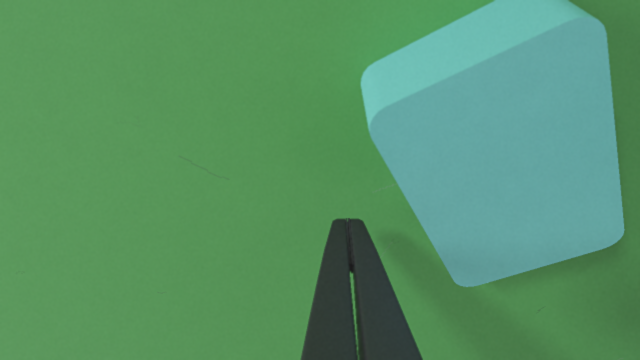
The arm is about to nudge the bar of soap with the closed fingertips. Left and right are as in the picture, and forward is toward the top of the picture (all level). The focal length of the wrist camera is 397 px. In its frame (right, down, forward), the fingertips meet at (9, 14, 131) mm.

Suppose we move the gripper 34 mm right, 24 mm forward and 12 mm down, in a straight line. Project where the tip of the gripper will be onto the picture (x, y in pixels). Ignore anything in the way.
(458, 139)

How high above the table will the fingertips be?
2 mm

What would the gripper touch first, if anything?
The bar of soap

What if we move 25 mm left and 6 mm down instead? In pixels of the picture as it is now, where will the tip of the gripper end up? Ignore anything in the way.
(271, 210)
